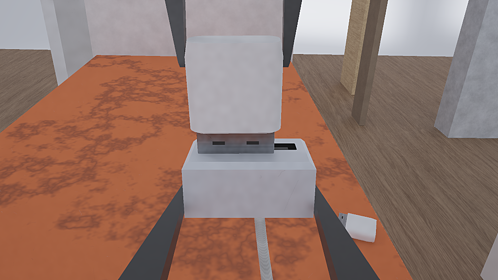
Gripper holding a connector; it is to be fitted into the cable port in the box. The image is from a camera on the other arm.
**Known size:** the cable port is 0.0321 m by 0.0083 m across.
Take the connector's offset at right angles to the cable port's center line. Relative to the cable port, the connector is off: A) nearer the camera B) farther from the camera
A
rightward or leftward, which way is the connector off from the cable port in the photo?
leftward
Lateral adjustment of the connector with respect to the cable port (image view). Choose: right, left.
Right
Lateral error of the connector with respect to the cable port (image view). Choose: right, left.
Left
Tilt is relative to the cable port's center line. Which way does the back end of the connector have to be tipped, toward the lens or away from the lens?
Away from the lens
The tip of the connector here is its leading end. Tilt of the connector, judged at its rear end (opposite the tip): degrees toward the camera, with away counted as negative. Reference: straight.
8°
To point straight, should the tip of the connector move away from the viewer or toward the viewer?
toward
